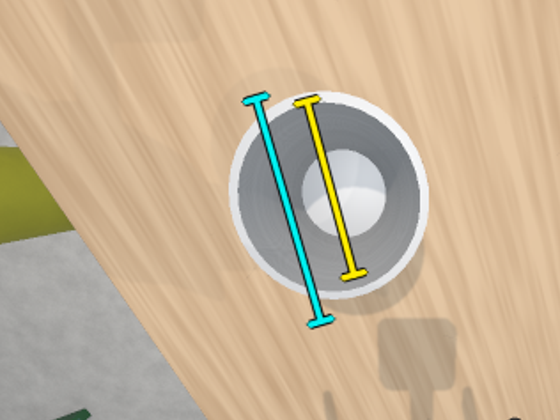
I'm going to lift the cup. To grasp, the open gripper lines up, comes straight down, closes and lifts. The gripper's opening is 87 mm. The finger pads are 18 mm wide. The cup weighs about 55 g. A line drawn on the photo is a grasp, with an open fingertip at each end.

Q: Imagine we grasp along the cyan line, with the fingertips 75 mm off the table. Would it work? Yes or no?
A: No
